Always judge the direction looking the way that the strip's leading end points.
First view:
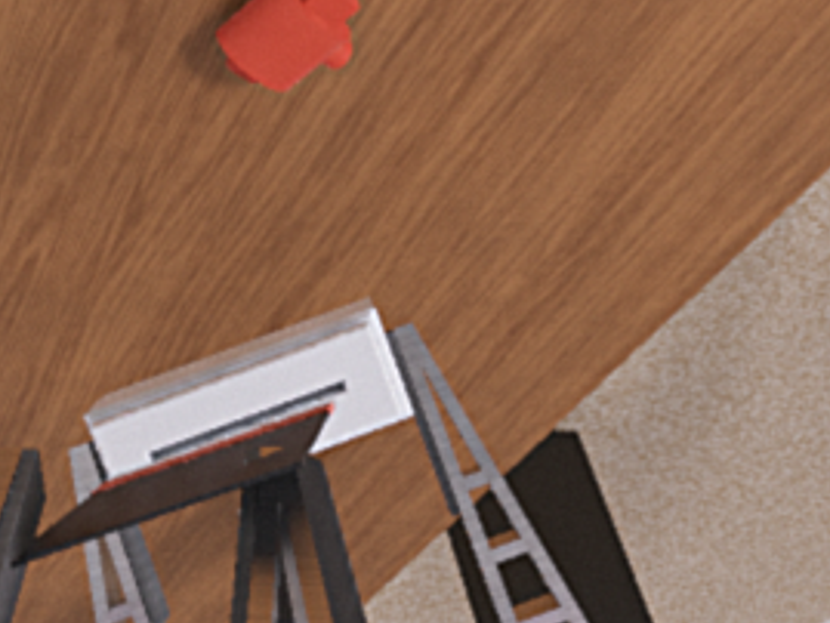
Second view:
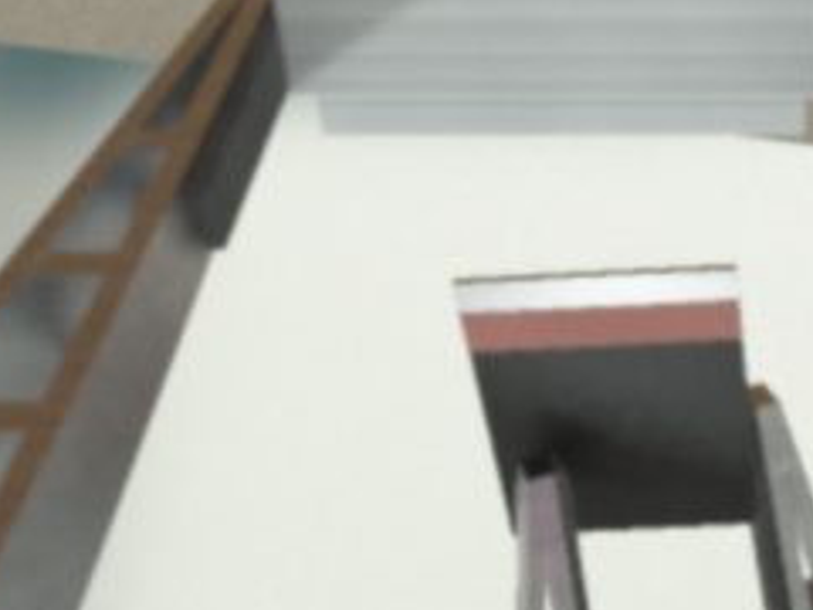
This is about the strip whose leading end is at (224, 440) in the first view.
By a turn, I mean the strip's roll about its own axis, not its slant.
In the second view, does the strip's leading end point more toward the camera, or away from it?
toward
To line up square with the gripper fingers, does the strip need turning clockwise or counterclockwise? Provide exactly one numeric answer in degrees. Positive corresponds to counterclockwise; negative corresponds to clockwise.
-20
